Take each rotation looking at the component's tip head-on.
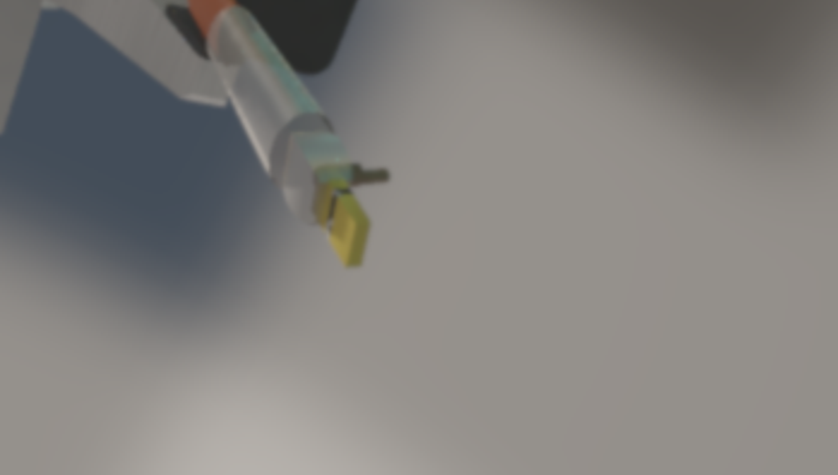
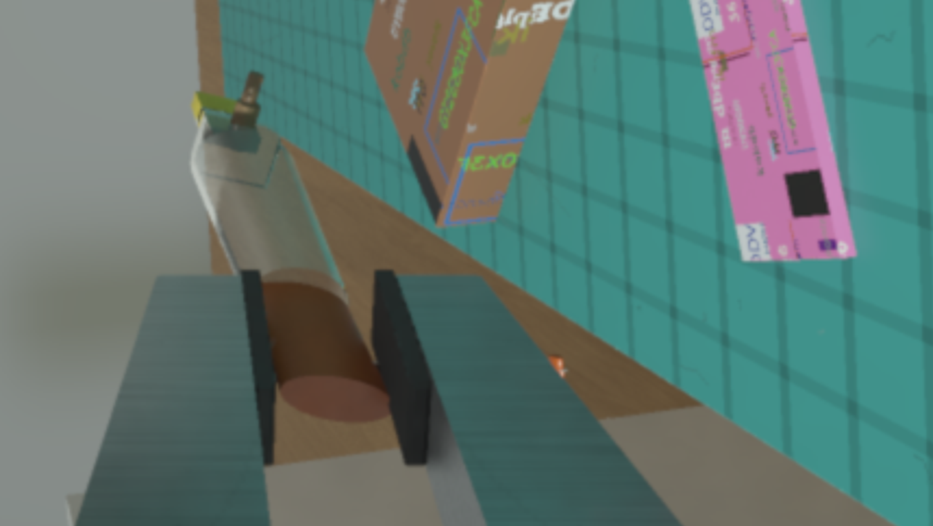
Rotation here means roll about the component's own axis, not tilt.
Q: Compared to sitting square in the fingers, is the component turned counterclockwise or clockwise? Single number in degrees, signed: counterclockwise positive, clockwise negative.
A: 16
